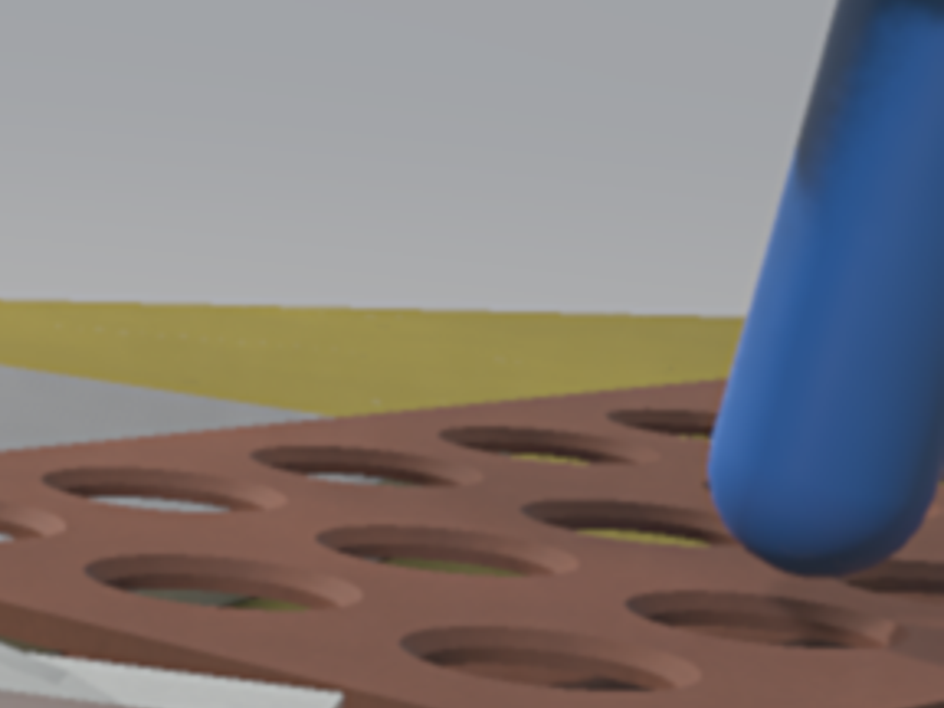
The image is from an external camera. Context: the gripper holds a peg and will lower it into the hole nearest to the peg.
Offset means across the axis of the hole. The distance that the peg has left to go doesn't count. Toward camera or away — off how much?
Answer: 4.4 mm away from the camera.

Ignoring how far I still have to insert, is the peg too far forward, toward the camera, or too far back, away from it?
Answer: It's too far back.

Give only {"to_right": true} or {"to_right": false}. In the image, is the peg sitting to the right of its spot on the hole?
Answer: {"to_right": true}

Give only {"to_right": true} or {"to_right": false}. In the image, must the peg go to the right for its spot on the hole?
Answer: {"to_right": false}

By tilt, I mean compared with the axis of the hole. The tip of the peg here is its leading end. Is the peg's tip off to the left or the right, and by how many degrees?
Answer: The left, 9°
